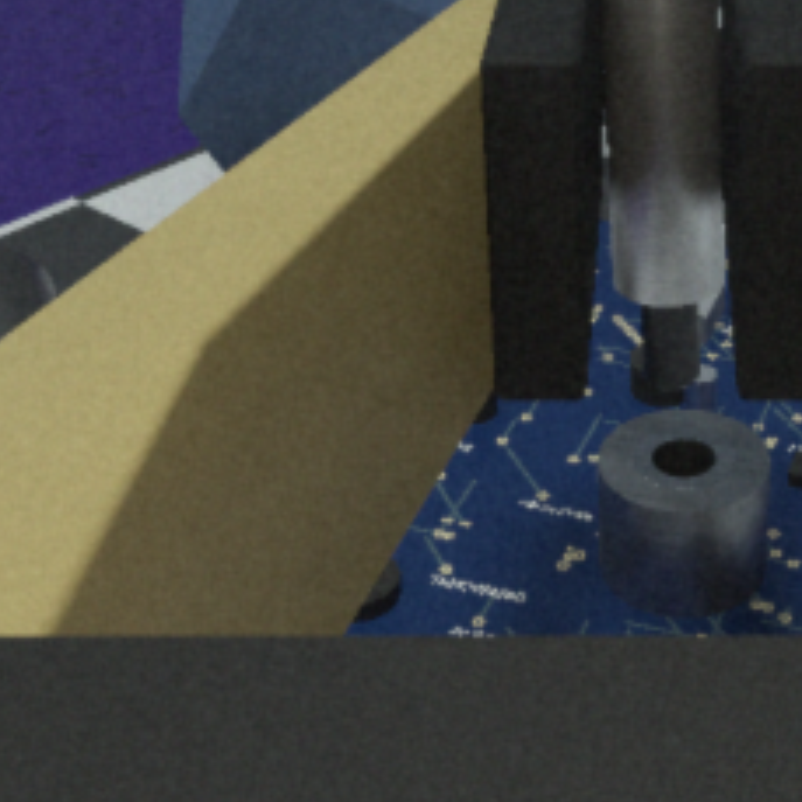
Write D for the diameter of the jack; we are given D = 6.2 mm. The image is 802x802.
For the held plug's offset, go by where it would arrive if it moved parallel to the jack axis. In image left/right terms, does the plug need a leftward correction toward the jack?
No

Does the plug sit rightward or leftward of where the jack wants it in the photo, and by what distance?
Leftward, 1 mm

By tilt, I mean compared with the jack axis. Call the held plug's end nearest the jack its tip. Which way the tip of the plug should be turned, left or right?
It should be turned to the left.

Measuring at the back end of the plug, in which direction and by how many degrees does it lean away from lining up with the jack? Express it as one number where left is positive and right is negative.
+2°

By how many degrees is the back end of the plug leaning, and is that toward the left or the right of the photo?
2°, toward the left.

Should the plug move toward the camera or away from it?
toward
